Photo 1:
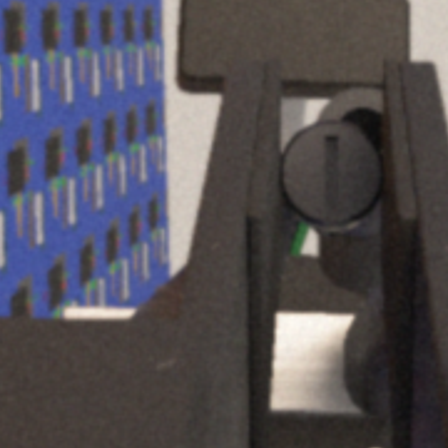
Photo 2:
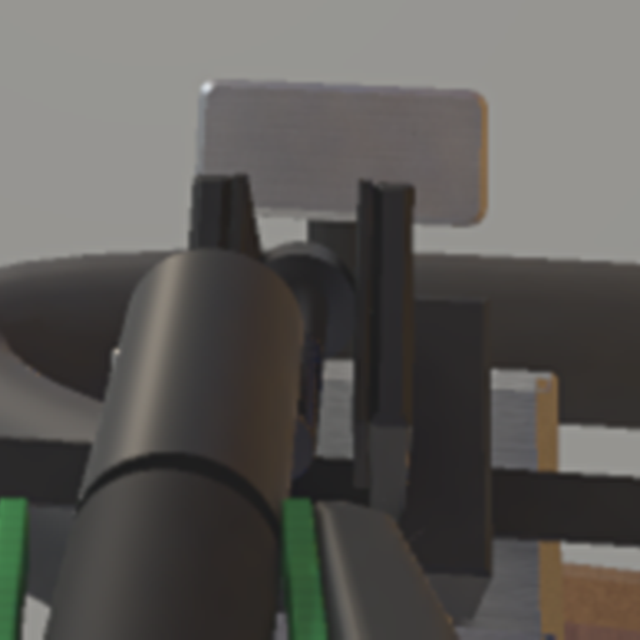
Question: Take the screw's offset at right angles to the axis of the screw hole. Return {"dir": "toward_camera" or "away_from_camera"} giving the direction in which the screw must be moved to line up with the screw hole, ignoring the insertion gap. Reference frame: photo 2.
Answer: {"dir": "toward_camera"}

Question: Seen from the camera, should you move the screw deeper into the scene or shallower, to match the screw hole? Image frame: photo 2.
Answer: Shallower

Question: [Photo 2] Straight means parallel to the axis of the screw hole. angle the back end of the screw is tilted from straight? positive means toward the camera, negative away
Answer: -13.2°

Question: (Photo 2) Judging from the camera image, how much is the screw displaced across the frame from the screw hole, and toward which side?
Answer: 6 mm toward the right
